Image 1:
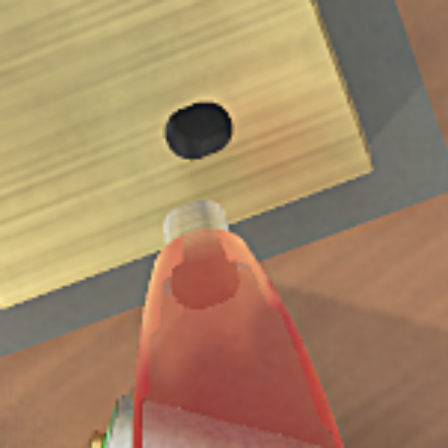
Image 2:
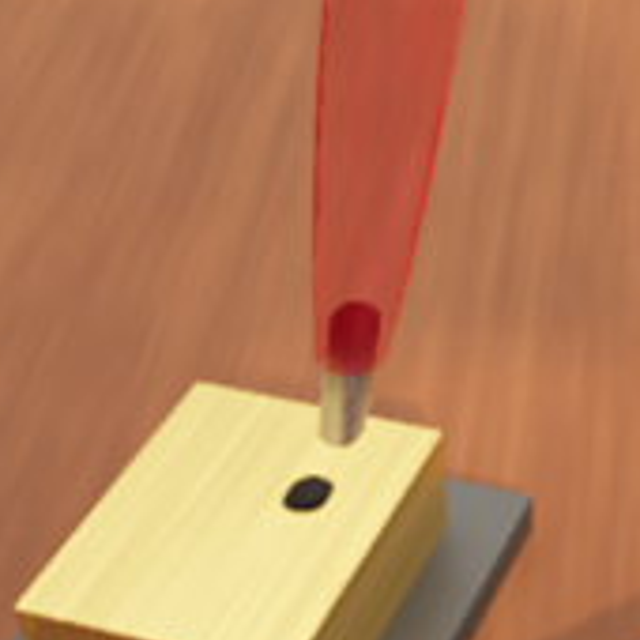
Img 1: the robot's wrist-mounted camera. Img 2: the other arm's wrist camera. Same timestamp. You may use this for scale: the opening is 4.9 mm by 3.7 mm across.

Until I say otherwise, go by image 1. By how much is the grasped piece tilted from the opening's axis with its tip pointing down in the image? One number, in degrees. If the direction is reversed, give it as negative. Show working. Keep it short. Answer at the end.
Tip at [194, 223]
30 mm back along its center line: [231, 429]
If it were straight, that would be at [160, 356]
The difference has a component of 76.7 px down in the image
At about 18.12 px/mm, that's 76.7 / 18.12 = 4.2 mm
Its tail end leans asin(4.2 / 30) = 8° that way, so its tip points up in the image
Final answer: -8
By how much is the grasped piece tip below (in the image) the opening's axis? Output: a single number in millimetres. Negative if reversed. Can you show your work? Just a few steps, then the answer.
Tip at [194, 223], opening at [198, 130]
Gap along the axis ≈ 8.4 mm
Pushed straight in, it lands at [201, 196]
Its miss has a component of 65.7 px down in the image
Scale that way ≈ 14.17 px/mm
Offset = 65.7 / 14.17 = 4.6 mm
Final answer: 4.6
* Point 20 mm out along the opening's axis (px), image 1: [179, 191]
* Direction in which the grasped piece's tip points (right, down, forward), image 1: [-0.17, -0.55, 0.82]
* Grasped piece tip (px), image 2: [341, 431]
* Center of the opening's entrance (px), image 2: [308, 494]
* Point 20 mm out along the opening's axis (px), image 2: [280, 278]
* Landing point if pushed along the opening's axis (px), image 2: [351, 518]
